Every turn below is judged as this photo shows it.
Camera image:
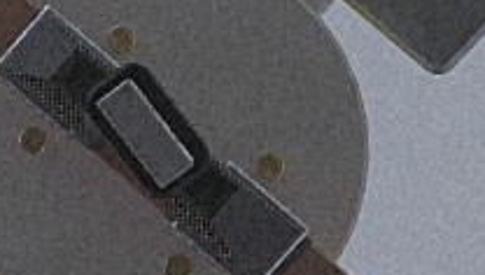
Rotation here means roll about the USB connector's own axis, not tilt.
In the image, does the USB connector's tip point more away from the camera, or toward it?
Toward
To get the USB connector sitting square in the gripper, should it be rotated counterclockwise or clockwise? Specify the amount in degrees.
Counterclockwise, 11 deg
